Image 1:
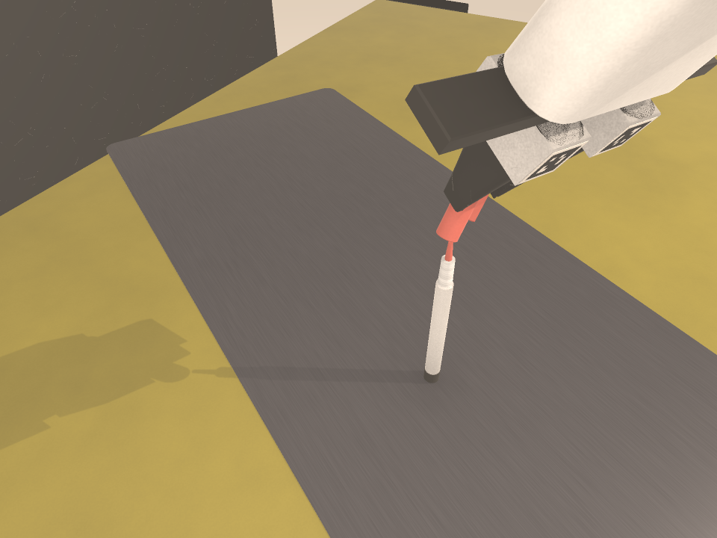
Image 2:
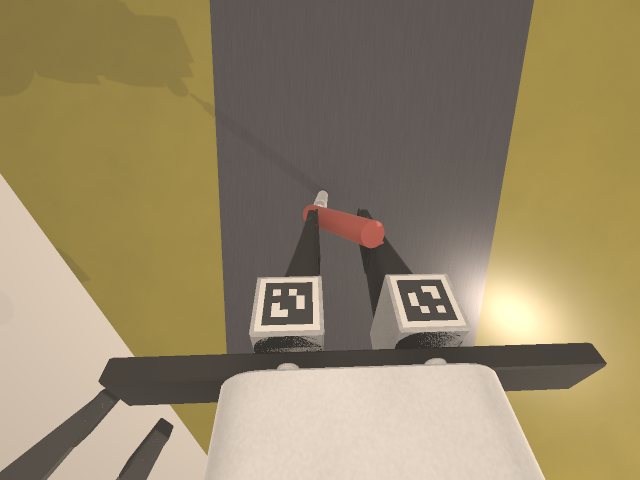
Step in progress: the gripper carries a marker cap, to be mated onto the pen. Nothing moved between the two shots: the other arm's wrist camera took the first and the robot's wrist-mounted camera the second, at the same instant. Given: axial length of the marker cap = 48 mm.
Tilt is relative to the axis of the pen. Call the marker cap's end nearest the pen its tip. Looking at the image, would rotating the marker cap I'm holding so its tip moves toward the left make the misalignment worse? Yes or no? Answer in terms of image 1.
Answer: Yes

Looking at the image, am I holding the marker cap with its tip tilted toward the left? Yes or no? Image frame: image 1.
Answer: Yes

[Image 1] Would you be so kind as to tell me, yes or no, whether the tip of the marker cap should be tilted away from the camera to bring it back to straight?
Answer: Yes

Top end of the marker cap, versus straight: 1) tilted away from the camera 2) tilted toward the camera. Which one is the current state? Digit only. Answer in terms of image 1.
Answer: 1

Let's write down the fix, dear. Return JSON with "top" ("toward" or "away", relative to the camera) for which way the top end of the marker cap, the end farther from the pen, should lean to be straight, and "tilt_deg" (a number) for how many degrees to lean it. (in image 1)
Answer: {"top": "toward", "tilt_deg": 22}

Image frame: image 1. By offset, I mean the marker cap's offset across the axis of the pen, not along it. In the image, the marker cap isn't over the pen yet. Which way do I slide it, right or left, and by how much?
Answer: Right, 2.0 mm

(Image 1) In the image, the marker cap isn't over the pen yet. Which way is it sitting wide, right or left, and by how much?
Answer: Left, 2.0 mm

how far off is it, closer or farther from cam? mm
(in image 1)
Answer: closer, 2.3 mm
